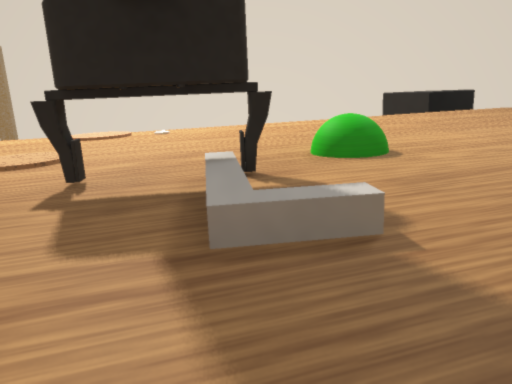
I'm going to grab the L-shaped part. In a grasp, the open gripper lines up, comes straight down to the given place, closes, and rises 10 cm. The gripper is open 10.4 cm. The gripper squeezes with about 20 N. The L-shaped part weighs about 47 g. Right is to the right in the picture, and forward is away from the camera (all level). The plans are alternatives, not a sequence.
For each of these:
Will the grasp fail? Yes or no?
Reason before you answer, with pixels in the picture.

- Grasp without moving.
Open fingertips: [83, 180] and [241, 170]
Their height above the table: 0.2 cm
Way in: clear.
The fingers overlap it by 1.3 cm from their tips.
They only catch its edge, so the first finger pushes it aside.
Answer: Yes

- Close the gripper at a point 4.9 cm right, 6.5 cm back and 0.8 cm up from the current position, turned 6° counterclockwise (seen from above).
Open fingertips: [122, 189] and [328, 172]
Their height above the table: 1.1 cm
Way in: clear.
The fingers overlap it by 0.5 cm from their tips.
Width at the pads: 1.8 cm
Once gripped, the pads press on it head-on.
Weight: about 47 g
Center of mass: [243, 190], 1.3 cm horizontally from the middle of where it's gripped
The pads can hold that.
Answer: No

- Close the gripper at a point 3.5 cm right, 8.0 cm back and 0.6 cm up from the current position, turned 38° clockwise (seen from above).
Open fingertips: [122, 184] and [299, 205]
Their height above the table: 0.9 cm
Way in: a finger hits the L-shaped part at [293, 193].
Answer: Yes

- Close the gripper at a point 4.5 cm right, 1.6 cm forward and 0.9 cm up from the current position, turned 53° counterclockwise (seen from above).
Open fingertips: [181, 168] and [267, 145]
Their height above the table: 1.2 cm
Way in: clear.
The fingers overlap it by 0.4 cm from their tips.
They only catch its edge, so the first finger pushes it aside.
Answer: Yes

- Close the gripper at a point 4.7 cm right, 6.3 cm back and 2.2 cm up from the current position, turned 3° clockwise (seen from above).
Open fingertips: [119, 159] and [328, 149]
Their height above the table: 2.4 cm
Way in: clear.
Between the pads: nothing. They close 0.8 cm short of it.
Answer: Yes

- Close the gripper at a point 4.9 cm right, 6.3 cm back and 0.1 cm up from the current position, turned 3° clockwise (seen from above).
Open fingertips: [127, 199] and [332, 189]
Their height above the table: 0.3 cm
Way in: clear.
The fingers overlap it by 1.2 cm from their tips.
Width at the pads: 1.8 cm
Once gripped, the pads press on it head-on.
Weight: about 47 g
Center of mass: [243, 190], 1.5 cm horizontally from the middle of where it's gripped
The pads can hold that.
Answer: No

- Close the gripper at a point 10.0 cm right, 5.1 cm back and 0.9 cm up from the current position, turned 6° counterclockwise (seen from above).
Open fingertips: [232, 177] and [416, 162]
Their height above the table: 1.1 cm
Way in: a finger hits the L-shaped part at [229, 168].
Answer: Yes
